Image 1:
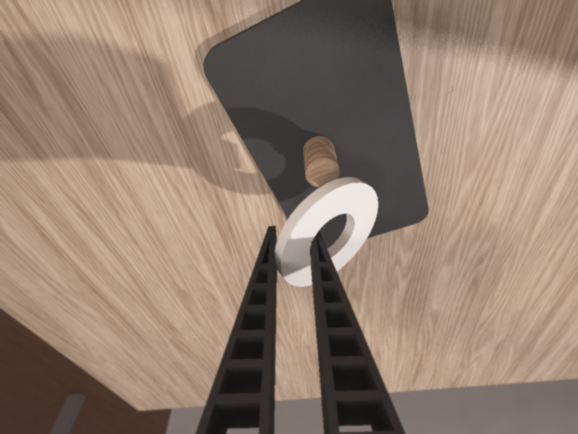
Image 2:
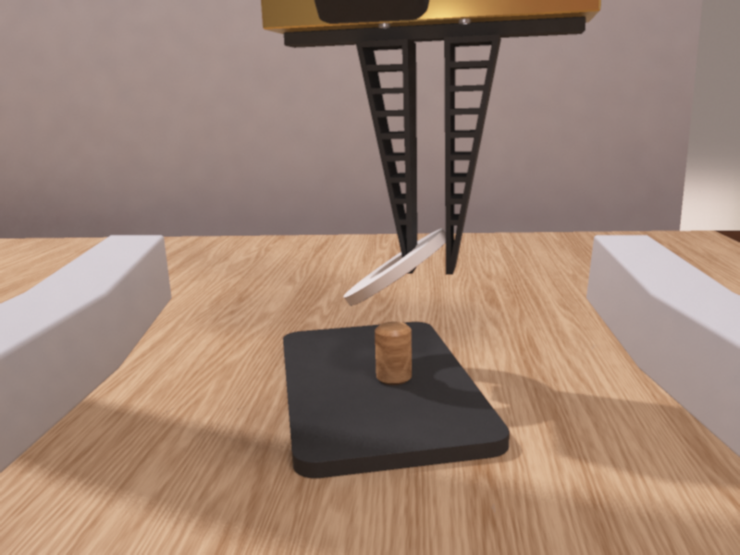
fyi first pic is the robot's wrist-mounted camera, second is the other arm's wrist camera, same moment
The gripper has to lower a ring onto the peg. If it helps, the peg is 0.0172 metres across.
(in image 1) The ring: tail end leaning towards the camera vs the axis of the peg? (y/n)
No
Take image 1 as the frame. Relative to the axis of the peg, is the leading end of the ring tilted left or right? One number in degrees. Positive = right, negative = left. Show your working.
Leading end at (325, 231)
10 mm back along its center line: (339, 244)
If it were straight, that would be at (327, 246)
The difference has a component of 12.1 px right
At about 2.2 px/mm, that's 12.1 / 2.2 = 5.5 mm
Its tail end leans asin(5.5 / 10) = 33° that way, so its leading end points left
Final answer: -33
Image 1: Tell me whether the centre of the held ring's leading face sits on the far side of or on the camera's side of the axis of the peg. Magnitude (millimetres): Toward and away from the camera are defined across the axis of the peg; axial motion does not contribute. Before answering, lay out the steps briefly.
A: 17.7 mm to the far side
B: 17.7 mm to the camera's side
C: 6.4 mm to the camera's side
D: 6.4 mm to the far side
Image 1: leading end at (325, 231), peg at (322, 175)
Image 2: leading end at (398, 271), peg at (392, 326)
Let g be the gap along the axis, d the offset away from image 1's camera, and s the offset to the right in image 1
s ≈ -3.1 mm
In image 1 it looks 26.7 mm out along the axis: 0.55 g + 0.83 d + 0.01 s = 26.7
In image 2 it looks 26.6 mm out along the axis: 0.94 g + 0.34 d + 0.01 s = 26.6
Solving: g = 21.9 mm, d = 17.7 mm
Final answer: A
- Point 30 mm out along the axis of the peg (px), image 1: (329, 214)
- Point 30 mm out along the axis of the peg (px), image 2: (391, 264)
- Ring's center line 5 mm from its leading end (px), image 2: (393, 263)
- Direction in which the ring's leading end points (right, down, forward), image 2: [0.57, 0.82, 0.09]
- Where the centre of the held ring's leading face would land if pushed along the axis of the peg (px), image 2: (399, 314)
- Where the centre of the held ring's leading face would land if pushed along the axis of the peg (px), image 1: (321, 203)
